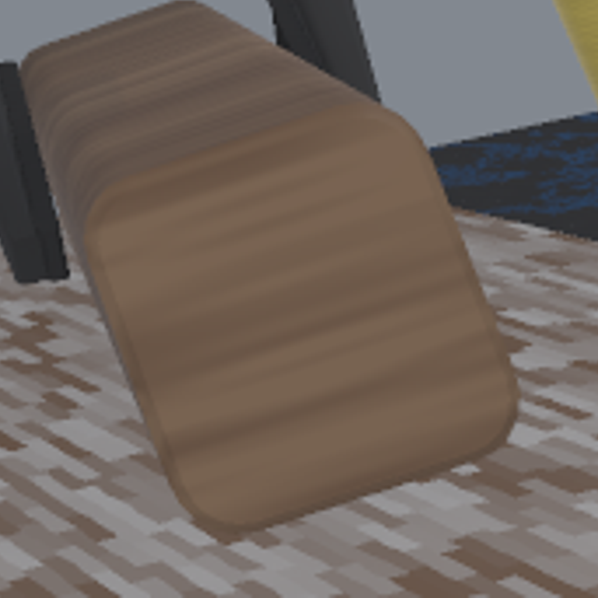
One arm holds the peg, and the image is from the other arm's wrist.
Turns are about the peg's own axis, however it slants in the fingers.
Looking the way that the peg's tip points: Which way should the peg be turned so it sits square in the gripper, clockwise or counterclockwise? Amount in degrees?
Counterclockwise, 7 deg
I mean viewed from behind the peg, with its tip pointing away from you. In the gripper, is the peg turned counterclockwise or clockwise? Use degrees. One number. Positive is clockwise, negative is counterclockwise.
7
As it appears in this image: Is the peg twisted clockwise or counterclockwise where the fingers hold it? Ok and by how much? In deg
Counterclockwise, 7 deg
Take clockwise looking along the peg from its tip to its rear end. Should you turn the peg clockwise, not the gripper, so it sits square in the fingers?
Yes
